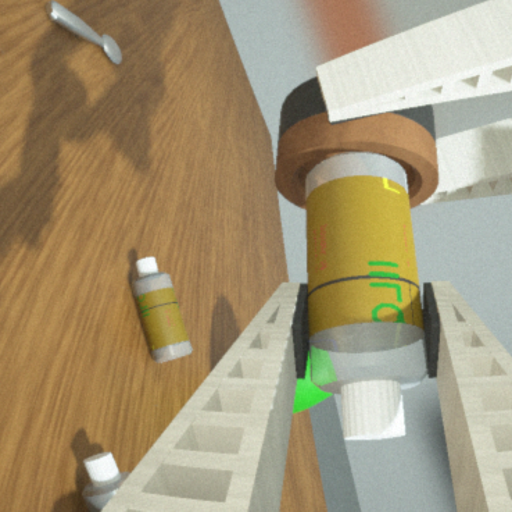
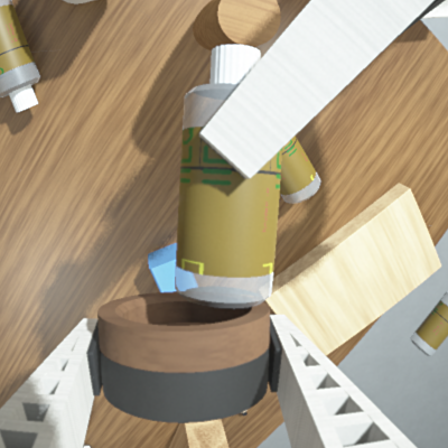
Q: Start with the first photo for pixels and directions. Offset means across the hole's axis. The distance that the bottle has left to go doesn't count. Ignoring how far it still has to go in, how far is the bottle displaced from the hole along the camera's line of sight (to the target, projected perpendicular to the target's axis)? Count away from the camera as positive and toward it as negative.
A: -11.1 mm

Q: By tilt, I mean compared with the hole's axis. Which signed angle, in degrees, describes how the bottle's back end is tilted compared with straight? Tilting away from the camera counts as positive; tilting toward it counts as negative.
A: -4°

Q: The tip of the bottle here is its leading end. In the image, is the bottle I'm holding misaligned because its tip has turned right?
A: No
